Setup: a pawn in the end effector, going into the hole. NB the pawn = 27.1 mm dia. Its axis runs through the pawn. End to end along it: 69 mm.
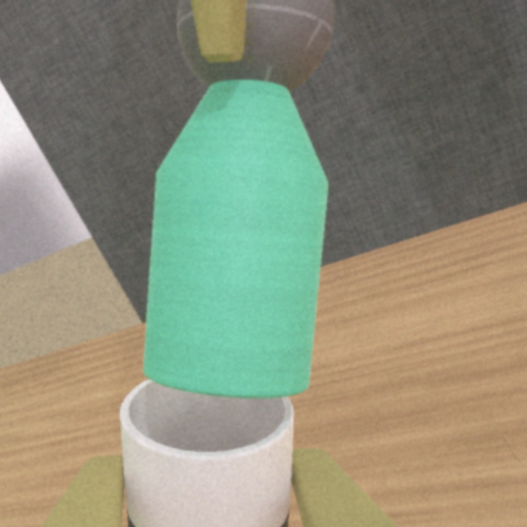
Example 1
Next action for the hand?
Tilt the pawn's tail end 5° left and 18° to the near side, pivoting on its leading end. Shift the pawn 3.2 mm left and 5.6 mm to the far side. Then slide it straight in.
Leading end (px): [225, 379]
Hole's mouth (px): [206, 406]
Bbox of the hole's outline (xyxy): [128, 369, 284, 452]
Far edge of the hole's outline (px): [207, 369]
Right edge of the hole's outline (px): [284, 406]
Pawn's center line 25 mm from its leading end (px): [237, 226]
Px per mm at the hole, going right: 5.7
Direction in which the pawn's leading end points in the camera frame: [-0.07, 0.99, 0.10]
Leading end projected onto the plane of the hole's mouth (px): [225, 423]
